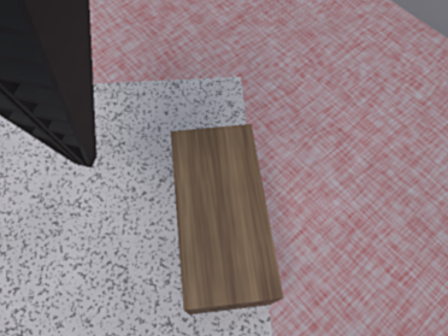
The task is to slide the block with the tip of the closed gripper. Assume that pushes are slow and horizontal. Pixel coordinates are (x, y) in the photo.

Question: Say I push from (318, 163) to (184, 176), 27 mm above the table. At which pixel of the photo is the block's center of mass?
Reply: (220, 219)

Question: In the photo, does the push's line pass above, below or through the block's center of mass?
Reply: Above it

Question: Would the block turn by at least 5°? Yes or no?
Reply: Yes
